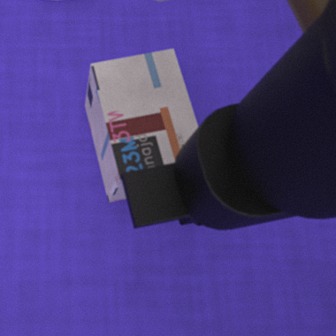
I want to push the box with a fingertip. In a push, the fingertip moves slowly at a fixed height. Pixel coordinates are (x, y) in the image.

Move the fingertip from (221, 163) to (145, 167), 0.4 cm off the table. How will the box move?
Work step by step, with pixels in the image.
In the image, it goes mostly left.
The center of mass is at (138, 130). Projected to the push's height, it's at (132, 142).
The push's line passes below the center of mass.
Pushing left, below the center of mass, turns it clockwise.
Answer: It slides, and turns clockwise by about 35° (seen from above).
